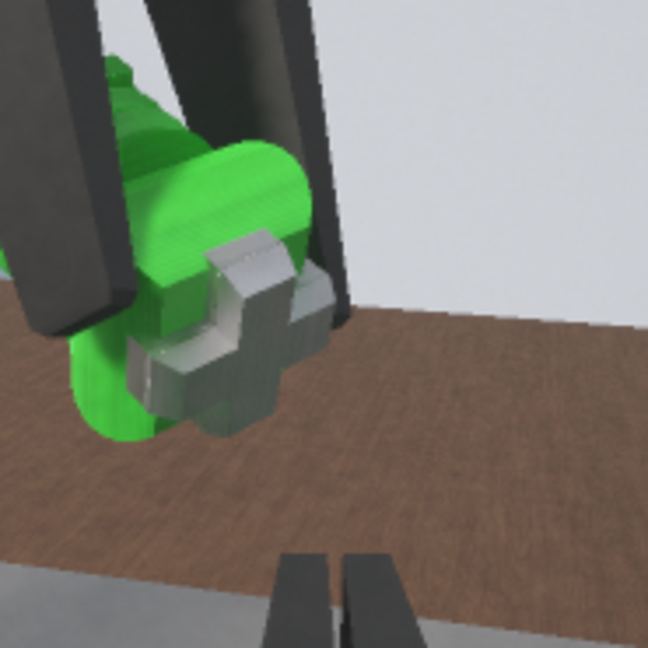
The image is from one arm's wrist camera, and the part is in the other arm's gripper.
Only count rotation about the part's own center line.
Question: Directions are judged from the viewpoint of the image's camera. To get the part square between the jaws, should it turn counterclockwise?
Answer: No
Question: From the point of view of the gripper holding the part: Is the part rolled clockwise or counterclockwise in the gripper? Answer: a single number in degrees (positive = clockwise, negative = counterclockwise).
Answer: 30.0
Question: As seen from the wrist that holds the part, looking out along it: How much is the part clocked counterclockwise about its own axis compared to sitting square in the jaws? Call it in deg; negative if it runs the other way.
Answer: -30.0
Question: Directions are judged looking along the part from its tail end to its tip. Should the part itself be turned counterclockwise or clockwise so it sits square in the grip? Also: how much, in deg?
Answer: Counterclockwise, 30.0°
